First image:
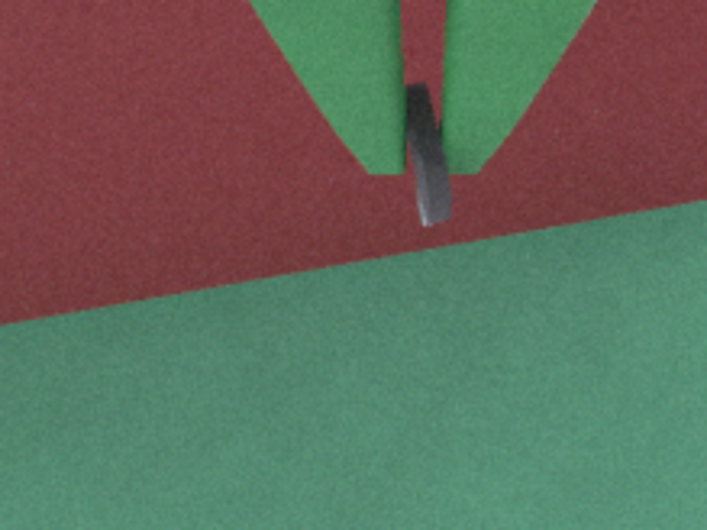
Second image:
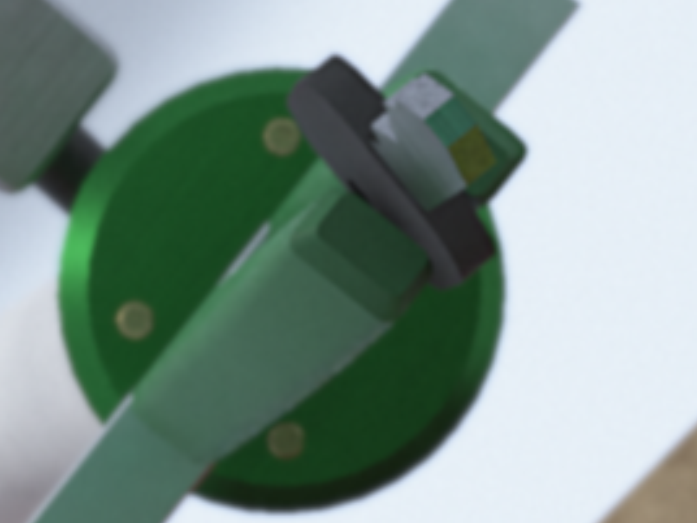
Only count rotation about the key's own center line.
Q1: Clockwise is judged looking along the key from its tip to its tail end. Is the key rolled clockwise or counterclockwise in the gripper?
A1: clockwise
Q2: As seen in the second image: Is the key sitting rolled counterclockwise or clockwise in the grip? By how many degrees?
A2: 12 deg clockwise
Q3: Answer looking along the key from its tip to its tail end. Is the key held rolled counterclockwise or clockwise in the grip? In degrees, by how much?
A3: 12 deg clockwise
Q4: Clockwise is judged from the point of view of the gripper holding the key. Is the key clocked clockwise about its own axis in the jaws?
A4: no
